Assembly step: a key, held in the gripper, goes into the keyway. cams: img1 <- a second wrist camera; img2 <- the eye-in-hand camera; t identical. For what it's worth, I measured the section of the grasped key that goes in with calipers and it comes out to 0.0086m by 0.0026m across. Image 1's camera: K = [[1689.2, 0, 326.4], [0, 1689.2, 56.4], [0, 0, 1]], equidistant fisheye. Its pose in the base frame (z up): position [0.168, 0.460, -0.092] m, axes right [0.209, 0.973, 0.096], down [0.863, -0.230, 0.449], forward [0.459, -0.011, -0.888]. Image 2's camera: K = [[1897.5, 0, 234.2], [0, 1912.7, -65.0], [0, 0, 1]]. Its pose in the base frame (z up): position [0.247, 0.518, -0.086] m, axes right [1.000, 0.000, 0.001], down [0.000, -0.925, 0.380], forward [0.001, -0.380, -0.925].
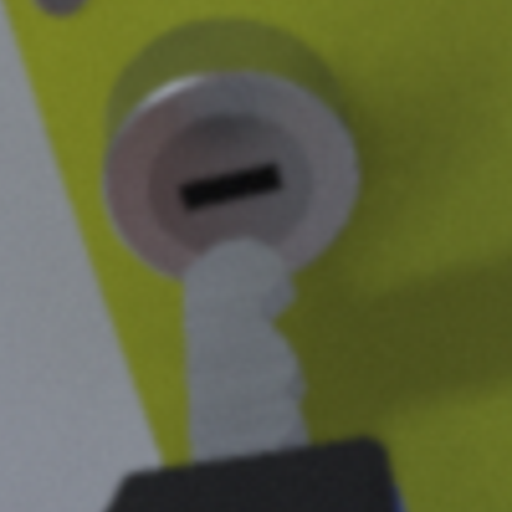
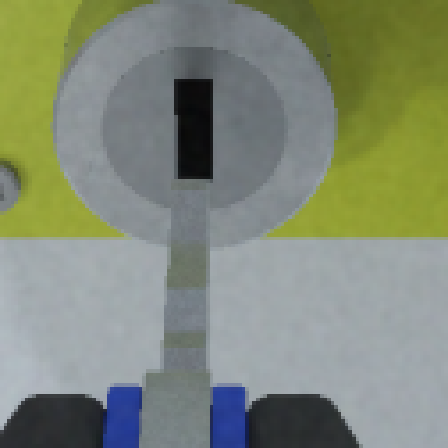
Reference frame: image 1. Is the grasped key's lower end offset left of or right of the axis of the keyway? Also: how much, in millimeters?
0 mm

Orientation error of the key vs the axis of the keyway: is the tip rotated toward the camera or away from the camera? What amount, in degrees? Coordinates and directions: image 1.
0°

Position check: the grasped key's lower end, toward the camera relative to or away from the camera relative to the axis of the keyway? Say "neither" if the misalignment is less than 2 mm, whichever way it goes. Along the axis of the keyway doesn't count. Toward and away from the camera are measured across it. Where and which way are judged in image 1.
neither
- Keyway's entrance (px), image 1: (230, 186)
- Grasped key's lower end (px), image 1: (236, 253)
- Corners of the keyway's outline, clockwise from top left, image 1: (176, 184), (276, 161), (284, 189), (185, 212)
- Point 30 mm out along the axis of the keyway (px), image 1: (250, 400)
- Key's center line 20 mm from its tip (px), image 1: (251, 405)
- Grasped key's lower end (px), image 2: (191, 198)
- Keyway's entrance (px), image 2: (194, 130)
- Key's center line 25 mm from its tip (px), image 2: (183, 408)
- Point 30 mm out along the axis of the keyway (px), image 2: (185, 355)
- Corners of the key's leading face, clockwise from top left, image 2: (173, 183), (209, 183), (209, 214), (173, 214)
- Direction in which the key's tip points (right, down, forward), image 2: [0.00, -0.38, 0.93]
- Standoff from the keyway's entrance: 11 mm
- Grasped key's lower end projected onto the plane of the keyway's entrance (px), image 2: (194, 130)
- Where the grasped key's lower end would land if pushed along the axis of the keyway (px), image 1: (230, 186)
